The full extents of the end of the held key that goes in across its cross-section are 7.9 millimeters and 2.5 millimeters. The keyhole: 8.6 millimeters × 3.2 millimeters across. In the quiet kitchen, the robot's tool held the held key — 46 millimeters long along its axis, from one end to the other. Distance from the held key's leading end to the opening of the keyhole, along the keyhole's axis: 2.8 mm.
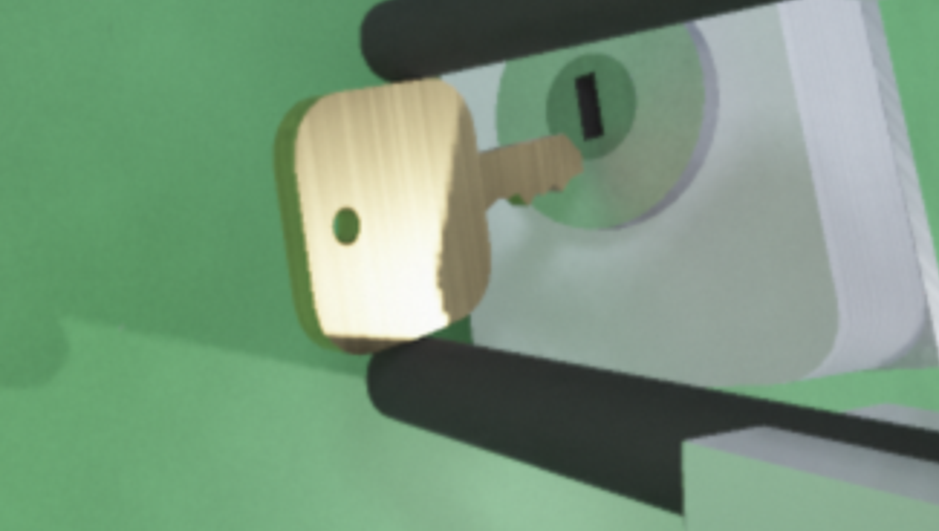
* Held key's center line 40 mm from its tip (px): x=343, y=224
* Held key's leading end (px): x=573, y=162
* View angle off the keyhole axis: 37°
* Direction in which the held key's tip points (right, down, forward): [0.76, -0.15, 0.63]
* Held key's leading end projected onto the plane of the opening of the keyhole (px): x=587, y=163
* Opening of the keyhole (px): x=589, y=106
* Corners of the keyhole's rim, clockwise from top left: x=574, y=78, x=594, y=71, x=604, y=135, x=583, y=141
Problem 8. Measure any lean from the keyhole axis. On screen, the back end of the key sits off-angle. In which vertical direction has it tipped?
Down
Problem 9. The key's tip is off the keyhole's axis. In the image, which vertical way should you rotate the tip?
Down
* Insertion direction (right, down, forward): [0.80, 0.06, 0.60]
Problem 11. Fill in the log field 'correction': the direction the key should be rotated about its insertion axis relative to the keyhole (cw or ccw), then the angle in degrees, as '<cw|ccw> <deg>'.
ccw 10
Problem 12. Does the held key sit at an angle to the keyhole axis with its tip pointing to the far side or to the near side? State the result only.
Far side
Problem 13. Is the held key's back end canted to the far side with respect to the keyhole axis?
No
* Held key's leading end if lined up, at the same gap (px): x=576, y=104
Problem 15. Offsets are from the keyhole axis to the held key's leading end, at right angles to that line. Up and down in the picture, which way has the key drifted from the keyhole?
Down
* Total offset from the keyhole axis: 7.4 mm
